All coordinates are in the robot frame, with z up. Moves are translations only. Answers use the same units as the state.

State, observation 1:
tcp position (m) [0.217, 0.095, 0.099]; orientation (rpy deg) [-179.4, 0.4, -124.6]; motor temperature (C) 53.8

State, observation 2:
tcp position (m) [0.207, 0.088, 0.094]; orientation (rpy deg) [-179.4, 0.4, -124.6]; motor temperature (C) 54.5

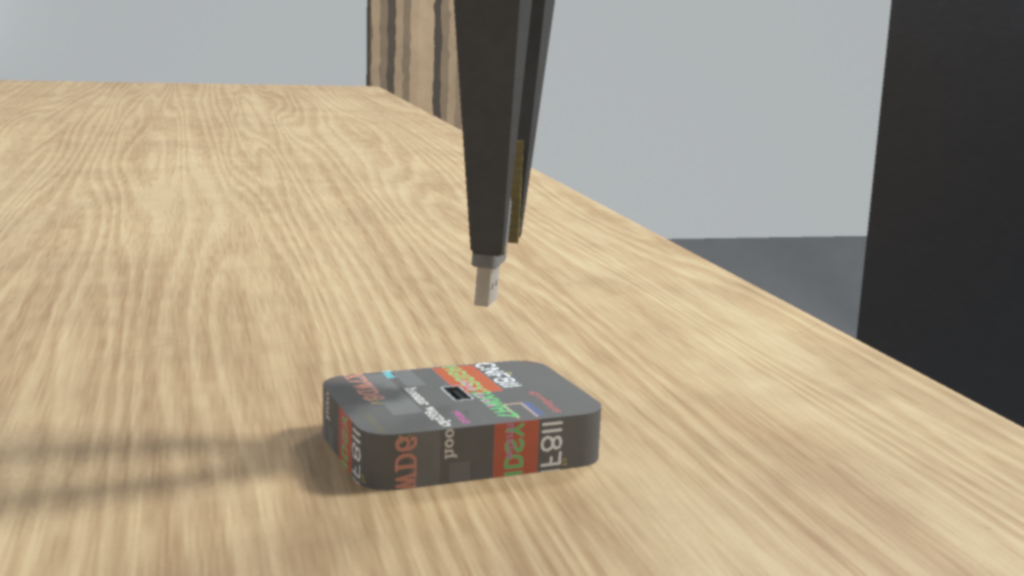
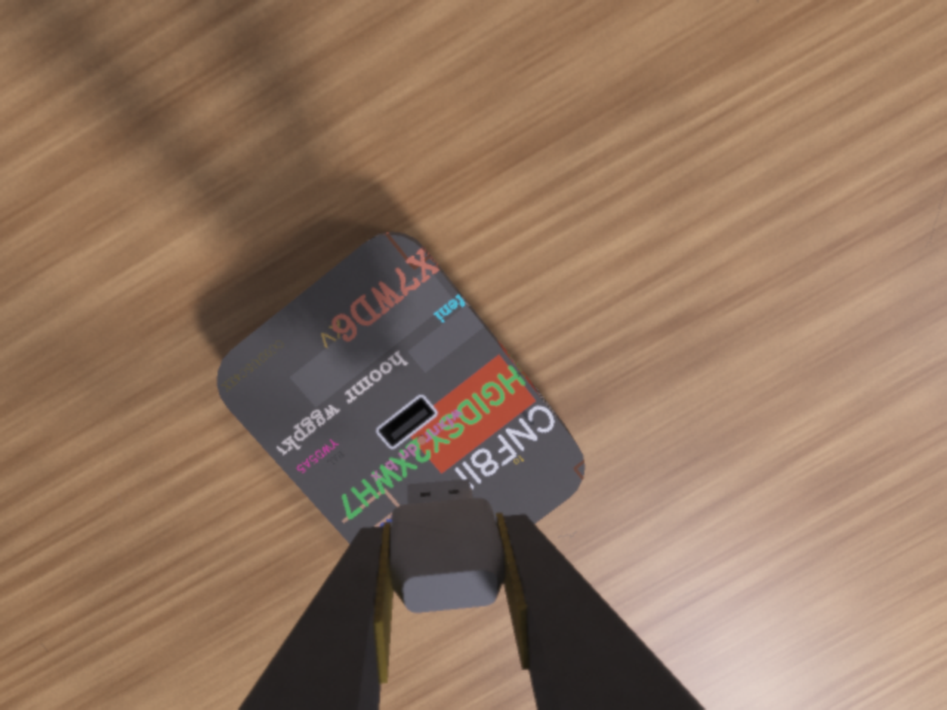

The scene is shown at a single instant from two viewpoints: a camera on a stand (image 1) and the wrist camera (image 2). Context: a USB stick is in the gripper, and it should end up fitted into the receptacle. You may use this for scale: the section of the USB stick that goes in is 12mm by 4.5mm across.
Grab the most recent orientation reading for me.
[-179.4, 0.4, -124.6]
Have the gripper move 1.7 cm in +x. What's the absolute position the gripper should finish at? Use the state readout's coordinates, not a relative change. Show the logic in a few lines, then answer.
Now at [0.207, 0.088, 0.094]
Move by [0.017, 0.000, 0.000]
x: 0.207 + 0.017 = 0.224
y: 0.088 + 0.000 = 0.088
z: 0.094 + 0.000 = 0.094
=> [0.224, 0.088, 0.094]
